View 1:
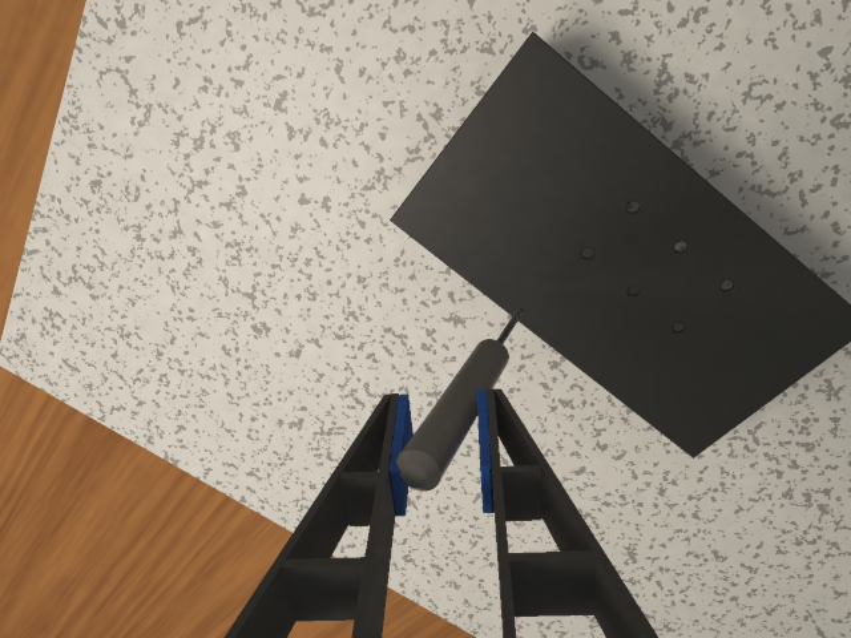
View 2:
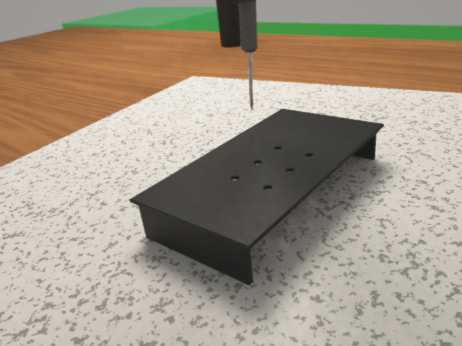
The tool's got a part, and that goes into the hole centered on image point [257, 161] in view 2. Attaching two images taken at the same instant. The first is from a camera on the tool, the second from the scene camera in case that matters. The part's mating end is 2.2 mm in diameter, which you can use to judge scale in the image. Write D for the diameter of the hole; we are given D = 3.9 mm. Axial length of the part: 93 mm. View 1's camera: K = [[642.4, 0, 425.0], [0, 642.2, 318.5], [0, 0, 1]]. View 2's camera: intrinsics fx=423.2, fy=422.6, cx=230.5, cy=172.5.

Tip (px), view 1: (521, 308)
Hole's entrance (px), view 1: (634, 291)
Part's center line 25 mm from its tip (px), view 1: (501, 339)
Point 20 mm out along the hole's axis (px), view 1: (640, 317)
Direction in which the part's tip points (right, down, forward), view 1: [0.35, -0.37, 0.86]
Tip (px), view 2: (251, 110)
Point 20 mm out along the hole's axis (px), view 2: (254, 128)
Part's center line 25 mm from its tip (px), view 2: (250, 68)
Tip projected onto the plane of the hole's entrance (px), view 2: (253, 136)
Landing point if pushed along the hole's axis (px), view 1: (524, 287)
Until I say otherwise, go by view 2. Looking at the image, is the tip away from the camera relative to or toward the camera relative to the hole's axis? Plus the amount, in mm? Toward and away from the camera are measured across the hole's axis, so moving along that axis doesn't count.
36.2 mm away
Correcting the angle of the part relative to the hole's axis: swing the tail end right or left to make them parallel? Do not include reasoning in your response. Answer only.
Left
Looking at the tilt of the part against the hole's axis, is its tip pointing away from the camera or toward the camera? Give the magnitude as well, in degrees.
10.0 degrees toward
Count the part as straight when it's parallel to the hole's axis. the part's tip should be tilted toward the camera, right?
no
